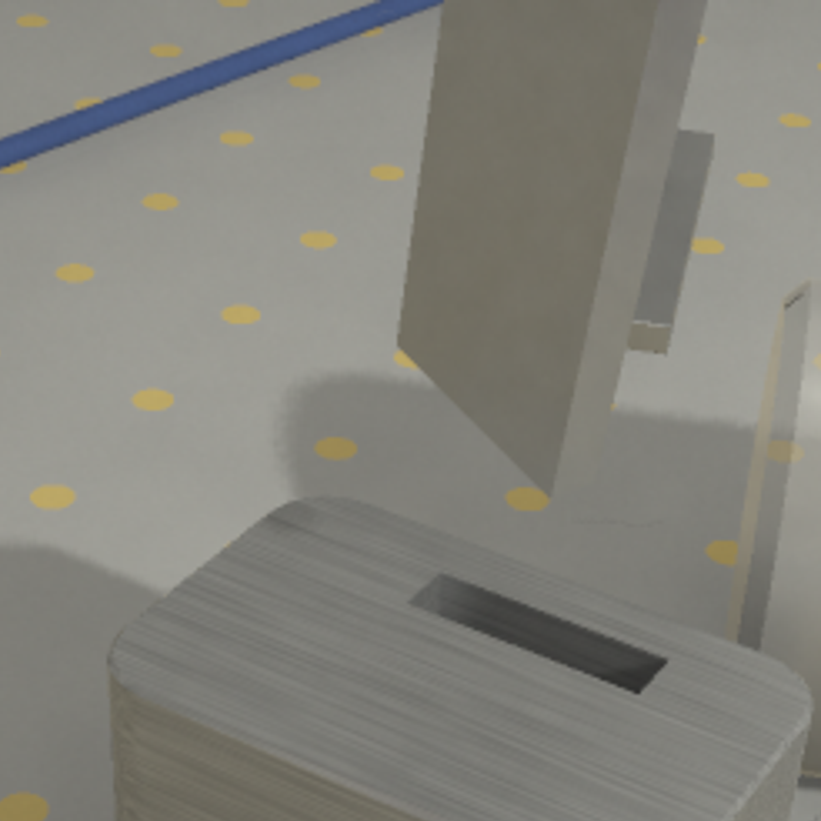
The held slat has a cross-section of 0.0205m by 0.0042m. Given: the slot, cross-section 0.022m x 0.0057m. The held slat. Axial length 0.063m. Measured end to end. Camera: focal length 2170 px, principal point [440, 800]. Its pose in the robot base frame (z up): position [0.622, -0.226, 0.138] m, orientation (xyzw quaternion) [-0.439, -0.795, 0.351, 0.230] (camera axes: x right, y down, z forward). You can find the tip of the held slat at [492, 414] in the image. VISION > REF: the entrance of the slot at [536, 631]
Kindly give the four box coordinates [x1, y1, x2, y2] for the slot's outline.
[406, 571, 669, 694]

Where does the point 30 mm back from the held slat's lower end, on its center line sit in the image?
[556, 63]

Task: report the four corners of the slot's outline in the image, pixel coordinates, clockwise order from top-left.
[406, 603], [440, 571], [669, 660], [638, 694]

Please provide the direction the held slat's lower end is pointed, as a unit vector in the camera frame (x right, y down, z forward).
[-0.13, 0.65, 0.75]

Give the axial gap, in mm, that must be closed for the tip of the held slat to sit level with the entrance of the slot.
20.2 mm

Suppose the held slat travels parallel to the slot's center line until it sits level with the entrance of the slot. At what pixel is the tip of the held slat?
[475, 626]

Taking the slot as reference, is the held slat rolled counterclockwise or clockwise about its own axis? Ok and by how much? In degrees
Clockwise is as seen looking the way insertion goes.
clockwise, 23°

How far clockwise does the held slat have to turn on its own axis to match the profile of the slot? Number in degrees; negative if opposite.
-23

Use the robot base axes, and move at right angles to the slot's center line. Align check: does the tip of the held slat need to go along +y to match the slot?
yes

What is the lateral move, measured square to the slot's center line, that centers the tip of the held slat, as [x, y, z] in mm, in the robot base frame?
[-2.3, 4.6, 0.0]

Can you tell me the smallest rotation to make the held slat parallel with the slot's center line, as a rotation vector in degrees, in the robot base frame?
[8, -5, 0]

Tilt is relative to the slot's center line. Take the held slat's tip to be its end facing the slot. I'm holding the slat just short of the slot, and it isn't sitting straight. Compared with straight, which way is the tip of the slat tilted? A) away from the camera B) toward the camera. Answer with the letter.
A

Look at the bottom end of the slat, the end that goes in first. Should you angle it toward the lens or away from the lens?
toward

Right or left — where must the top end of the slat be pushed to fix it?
It must be pushed to the left.
